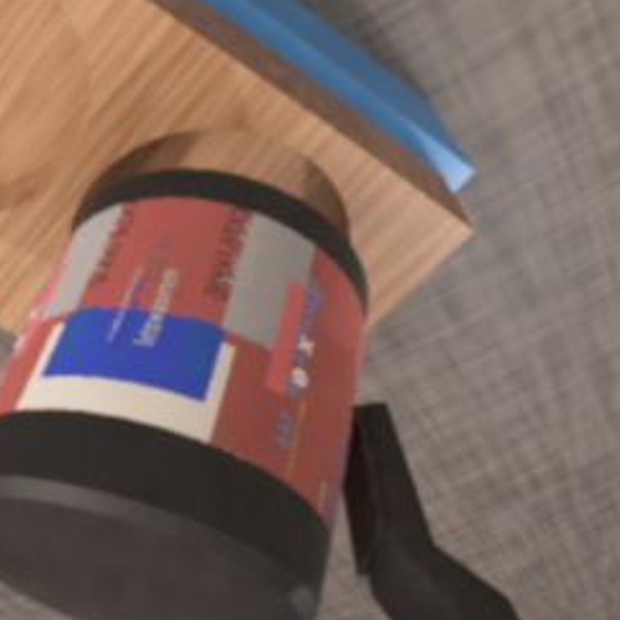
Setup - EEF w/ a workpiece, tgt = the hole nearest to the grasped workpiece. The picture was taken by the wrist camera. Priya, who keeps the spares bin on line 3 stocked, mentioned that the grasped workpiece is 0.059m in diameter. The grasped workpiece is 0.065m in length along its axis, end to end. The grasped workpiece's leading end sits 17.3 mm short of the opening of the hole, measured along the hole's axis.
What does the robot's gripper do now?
Swing the workpiece's back end 17° right and 9° towards the camera, pivoting on its leading end. Move the workpiece 1.2 mm left and 6.9 mm away from the camera. Then push it straight in.
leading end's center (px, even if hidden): (218, 278)
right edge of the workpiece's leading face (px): (358, 294)
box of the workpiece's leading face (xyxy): [86, 170, 358, 364]
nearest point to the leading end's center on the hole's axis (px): (214, 305)
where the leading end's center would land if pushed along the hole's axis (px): (213, 228)
